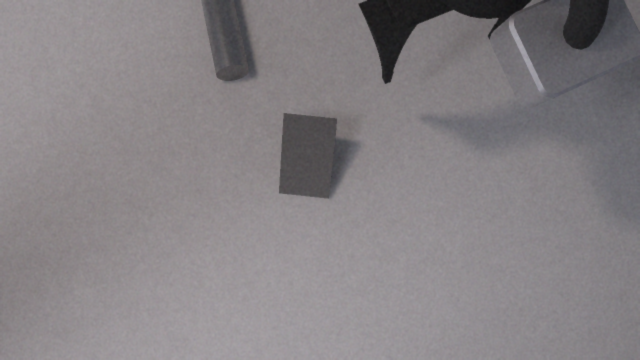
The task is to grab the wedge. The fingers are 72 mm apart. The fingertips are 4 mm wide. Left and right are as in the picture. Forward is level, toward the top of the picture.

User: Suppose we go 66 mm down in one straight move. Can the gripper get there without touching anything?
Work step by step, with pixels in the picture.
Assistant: Path of the gripper's tip: (439, 59) to (420, 99)
Height above the table: 58 mm to -8 mm
After 58 mm, a finger hits the table at (379, 115).
Answer: No
